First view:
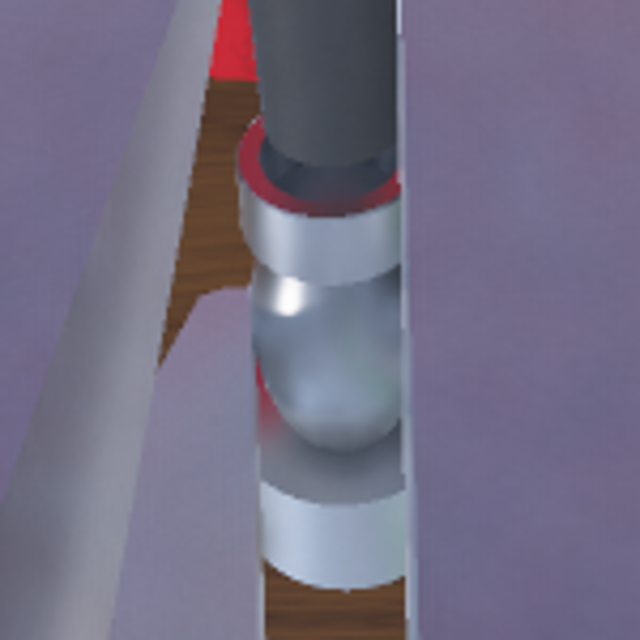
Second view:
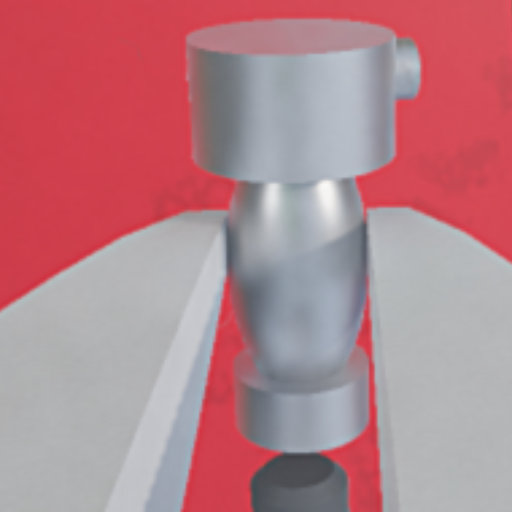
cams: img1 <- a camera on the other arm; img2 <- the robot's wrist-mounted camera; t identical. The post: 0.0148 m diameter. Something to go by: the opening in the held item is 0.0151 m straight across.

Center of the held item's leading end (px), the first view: [330, 151]
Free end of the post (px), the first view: [337, 129]
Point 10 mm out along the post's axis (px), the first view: [343, 199]
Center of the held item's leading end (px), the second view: [302, 418]
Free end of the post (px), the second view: [298, 468]
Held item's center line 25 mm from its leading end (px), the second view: [297, 264]
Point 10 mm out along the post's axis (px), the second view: [294, 409]
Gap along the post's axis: 6.4 mm
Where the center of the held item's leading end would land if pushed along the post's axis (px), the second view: [304, 456]
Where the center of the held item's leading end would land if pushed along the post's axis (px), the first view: [326, 107]
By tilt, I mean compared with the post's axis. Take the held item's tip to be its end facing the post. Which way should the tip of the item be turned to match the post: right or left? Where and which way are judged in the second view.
Right
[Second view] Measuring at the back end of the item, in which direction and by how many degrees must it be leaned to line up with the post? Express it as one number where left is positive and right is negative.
+2°
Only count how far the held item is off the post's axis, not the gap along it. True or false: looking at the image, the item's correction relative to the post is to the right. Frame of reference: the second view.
False
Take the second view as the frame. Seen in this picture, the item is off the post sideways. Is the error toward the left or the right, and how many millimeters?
Toward the right, 1.1 mm
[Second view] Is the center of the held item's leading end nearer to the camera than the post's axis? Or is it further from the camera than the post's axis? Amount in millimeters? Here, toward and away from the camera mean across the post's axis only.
Further, 3.5 mm
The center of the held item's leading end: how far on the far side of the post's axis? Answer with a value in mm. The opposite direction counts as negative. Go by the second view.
3.5
